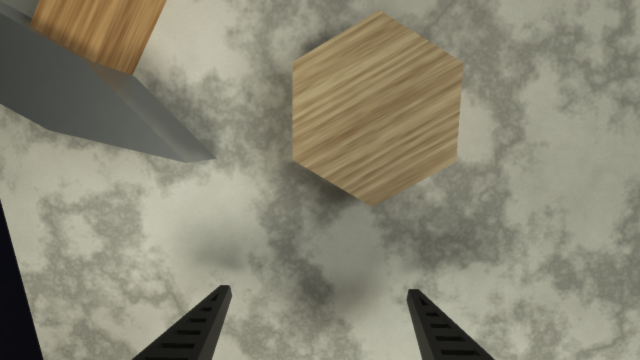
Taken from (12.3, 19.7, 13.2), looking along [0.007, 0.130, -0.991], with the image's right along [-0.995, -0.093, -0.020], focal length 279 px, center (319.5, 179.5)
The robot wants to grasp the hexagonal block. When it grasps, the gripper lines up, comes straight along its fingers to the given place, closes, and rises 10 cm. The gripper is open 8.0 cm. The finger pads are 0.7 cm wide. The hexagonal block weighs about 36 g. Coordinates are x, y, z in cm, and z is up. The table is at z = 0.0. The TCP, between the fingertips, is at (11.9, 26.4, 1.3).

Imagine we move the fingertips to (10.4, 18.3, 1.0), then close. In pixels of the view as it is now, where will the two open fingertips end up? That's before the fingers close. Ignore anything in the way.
(279, 113) and (467, 115)

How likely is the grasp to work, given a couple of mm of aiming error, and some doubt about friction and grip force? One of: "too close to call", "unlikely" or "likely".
likely
